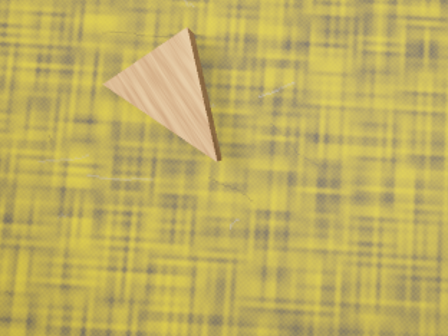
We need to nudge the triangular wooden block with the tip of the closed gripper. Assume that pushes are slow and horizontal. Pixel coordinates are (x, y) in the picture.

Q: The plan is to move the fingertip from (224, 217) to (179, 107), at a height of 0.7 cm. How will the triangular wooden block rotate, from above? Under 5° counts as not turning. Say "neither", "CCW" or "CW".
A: CCW
